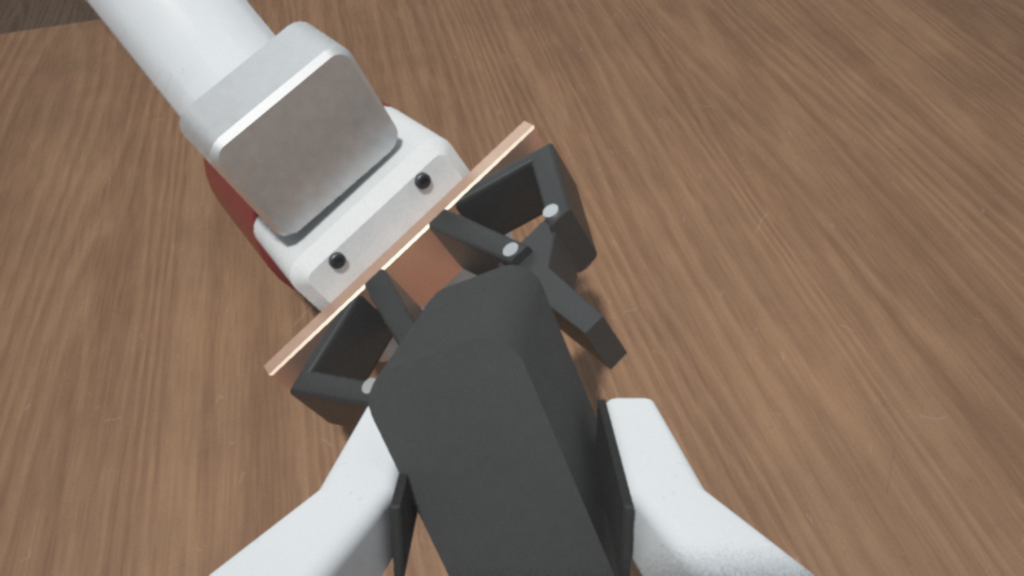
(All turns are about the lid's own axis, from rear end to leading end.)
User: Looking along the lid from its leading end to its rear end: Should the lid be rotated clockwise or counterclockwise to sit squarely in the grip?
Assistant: Counterclockwise
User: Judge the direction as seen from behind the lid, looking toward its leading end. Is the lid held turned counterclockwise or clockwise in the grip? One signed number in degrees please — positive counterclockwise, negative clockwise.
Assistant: 22
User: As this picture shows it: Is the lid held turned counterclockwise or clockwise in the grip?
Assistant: Counterclockwise
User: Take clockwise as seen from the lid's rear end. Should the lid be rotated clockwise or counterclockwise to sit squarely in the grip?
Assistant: Clockwise
